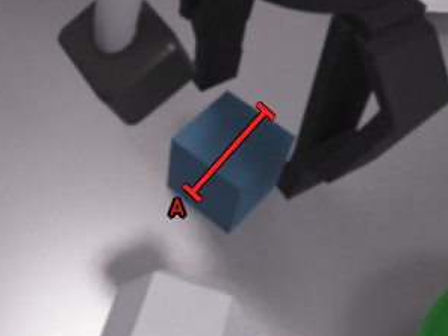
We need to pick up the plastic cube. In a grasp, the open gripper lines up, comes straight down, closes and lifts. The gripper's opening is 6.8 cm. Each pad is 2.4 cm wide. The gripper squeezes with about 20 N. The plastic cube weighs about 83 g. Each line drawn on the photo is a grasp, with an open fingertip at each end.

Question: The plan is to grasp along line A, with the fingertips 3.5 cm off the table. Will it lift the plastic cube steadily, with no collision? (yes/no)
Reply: yes
